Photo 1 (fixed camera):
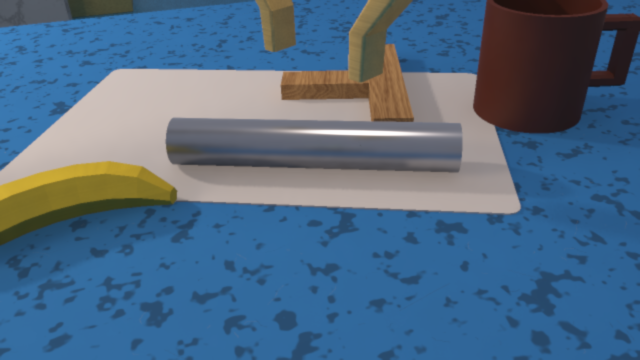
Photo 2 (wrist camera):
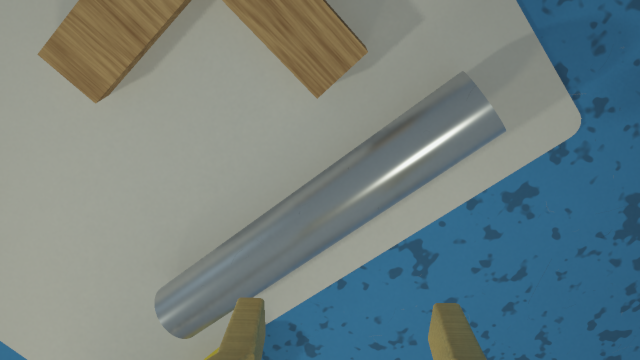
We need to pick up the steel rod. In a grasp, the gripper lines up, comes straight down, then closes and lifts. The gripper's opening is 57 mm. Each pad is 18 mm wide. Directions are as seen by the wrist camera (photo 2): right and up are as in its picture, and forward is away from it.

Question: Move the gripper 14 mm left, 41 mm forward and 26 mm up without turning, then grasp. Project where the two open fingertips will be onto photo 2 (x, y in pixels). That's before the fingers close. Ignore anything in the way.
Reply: (245, 229) and (376, 232)

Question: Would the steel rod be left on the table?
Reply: Yes

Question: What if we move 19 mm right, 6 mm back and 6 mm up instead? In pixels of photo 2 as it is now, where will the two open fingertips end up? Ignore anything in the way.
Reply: (319, 305) and (491, 310)

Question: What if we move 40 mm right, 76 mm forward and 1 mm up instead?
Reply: (360, 270) and (472, 273)

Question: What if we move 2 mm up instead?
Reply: (265, 311) and (430, 316)

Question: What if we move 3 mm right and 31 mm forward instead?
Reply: (282, 295) and (420, 299)

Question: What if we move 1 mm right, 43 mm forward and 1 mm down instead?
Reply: (278, 290) and (408, 293)
